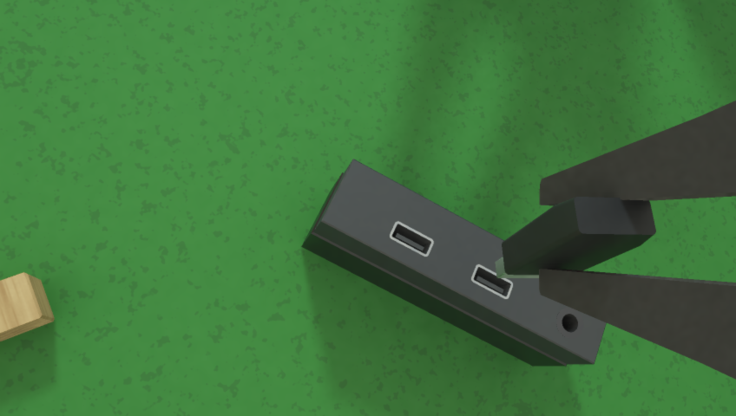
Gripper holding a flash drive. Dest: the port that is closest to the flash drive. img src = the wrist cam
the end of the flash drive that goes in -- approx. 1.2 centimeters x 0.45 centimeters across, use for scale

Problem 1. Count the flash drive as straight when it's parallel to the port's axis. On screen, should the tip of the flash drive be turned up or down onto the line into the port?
up
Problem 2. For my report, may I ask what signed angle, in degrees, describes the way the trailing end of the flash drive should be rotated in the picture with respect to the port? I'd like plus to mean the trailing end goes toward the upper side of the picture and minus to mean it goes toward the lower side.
-5°
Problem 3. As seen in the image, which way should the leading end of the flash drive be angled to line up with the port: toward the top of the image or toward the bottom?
top
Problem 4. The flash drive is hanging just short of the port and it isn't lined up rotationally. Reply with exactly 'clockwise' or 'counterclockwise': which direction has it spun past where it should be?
counterclockwise
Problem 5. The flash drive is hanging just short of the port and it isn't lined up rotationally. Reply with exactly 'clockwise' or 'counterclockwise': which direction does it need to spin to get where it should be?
clockwise
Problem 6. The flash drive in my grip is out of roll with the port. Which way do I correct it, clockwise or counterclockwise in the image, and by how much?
Clockwise, by 26°.
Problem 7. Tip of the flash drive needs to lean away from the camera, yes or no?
No
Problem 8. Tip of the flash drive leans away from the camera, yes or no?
Yes
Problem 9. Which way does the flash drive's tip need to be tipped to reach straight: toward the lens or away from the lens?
Toward the lens, by 3°.
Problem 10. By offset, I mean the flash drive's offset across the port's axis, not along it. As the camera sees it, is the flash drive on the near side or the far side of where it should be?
the near side
